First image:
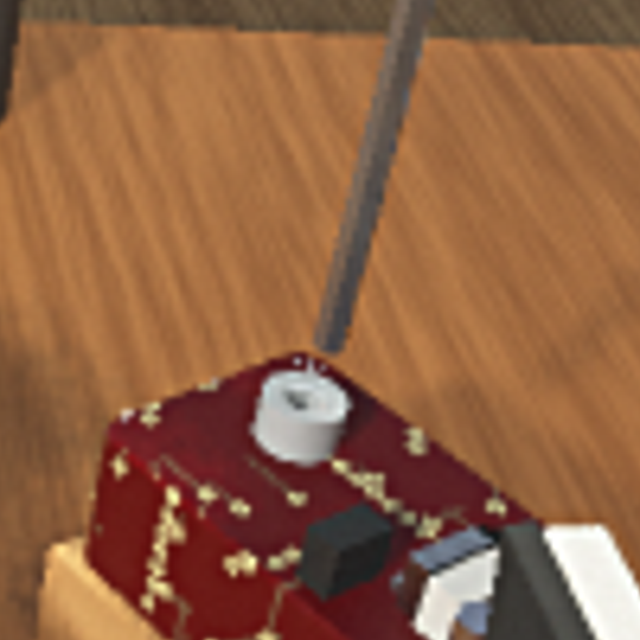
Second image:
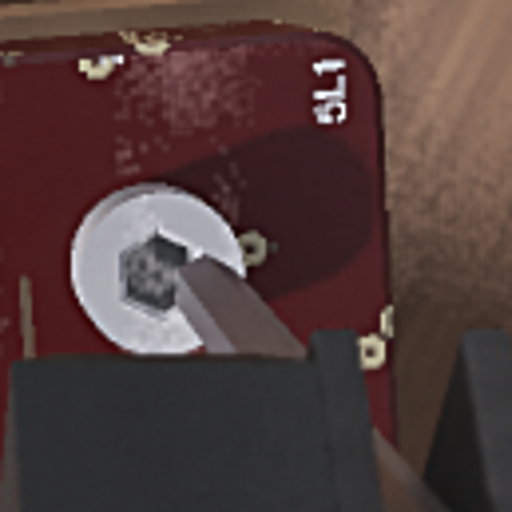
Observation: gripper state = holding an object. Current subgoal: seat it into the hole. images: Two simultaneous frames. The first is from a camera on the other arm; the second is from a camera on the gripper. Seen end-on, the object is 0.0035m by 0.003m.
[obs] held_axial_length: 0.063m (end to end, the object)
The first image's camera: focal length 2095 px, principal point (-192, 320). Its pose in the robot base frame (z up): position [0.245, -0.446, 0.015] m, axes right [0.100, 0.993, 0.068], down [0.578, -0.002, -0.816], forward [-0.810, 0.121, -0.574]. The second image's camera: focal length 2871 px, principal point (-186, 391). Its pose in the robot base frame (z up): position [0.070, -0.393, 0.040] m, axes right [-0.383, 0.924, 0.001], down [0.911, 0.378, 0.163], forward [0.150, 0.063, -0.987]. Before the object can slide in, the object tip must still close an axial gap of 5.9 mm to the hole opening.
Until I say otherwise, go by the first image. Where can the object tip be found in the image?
(328, 346)

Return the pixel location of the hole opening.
(305, 397)

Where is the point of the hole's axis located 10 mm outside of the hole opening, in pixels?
(325, 317)

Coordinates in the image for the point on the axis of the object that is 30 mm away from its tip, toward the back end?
(393, 90)

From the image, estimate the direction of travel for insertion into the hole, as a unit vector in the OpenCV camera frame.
[-0.07, 0.82, 0.57]

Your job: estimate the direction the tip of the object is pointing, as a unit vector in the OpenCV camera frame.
[-0.05, 0.80, 0.60]

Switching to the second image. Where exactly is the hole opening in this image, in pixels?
(161, 274)

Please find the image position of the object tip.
(204, 286)

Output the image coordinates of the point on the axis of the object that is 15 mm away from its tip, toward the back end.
(240, 332)

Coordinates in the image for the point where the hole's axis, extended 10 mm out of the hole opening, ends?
(185, 299)

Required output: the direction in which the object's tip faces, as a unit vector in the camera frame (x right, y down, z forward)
[0.02, -0.18, 0.98]

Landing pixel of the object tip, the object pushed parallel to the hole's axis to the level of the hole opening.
(189, 272)

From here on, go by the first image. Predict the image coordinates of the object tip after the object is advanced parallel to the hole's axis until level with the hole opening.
(316, 393)

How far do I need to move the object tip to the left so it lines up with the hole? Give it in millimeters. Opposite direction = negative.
0.9

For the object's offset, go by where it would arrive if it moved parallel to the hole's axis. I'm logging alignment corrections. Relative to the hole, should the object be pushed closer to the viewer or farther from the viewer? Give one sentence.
It should be pushed closer to the viewer.

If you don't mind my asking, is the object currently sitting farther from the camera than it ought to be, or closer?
farther

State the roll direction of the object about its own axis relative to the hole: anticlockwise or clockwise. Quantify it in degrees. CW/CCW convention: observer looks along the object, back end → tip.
Clockwise, 5°

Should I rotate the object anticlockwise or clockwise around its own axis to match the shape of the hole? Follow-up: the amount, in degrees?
Anticlockwise, 5°

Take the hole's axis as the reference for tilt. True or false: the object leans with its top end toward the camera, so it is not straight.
True

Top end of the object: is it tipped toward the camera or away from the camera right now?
toward

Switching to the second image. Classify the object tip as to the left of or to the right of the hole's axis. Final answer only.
Right

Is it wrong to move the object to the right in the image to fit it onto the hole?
Yes
